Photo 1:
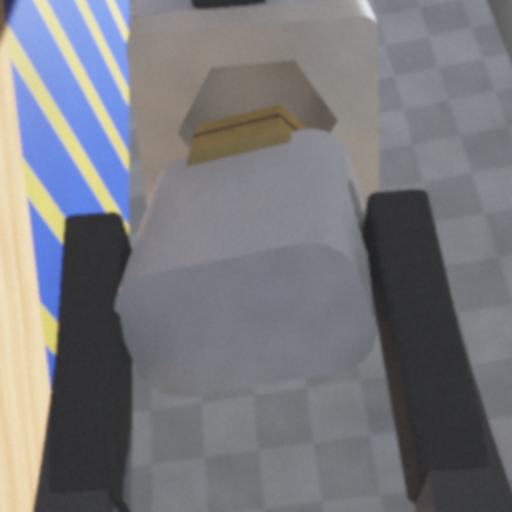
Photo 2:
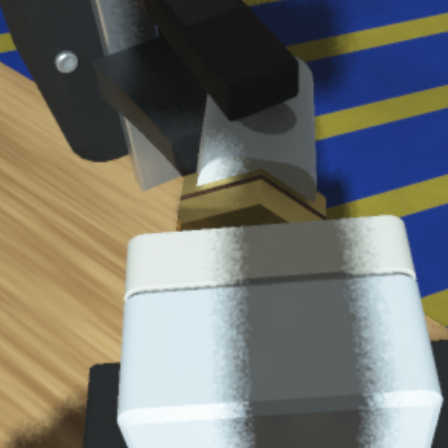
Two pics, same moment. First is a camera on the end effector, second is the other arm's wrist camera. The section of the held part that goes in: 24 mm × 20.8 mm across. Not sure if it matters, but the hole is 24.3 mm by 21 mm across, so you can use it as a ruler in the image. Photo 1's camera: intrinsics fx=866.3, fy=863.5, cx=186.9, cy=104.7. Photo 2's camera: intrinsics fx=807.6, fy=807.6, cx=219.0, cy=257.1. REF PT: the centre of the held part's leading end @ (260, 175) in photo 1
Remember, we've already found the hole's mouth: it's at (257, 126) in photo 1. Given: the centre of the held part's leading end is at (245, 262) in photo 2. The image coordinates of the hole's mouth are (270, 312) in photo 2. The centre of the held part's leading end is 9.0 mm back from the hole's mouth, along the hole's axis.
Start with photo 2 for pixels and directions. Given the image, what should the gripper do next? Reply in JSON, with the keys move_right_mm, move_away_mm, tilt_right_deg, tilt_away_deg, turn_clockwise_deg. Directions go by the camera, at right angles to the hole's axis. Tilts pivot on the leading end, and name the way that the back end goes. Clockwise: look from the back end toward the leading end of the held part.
{"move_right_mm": 3.0, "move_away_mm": -0.3, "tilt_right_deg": -4, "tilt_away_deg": -6, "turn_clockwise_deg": 13}
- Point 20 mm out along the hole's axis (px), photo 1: (266, 200)
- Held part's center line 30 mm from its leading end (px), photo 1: (245, 301)
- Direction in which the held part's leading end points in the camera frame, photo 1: [0.13, -0.40, 0.91]
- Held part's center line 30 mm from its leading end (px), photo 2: (252, 134)
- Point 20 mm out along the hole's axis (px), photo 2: (262, 202)
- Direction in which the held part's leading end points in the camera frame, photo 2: [-0.06, 0.71, -0.70]
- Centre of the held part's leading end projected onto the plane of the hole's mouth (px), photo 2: (248, 315)
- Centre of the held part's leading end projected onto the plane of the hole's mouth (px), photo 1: (256, 143)

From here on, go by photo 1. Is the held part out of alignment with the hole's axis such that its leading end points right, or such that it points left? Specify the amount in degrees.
Right, 6°

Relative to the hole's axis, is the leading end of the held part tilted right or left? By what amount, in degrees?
Right, 6°
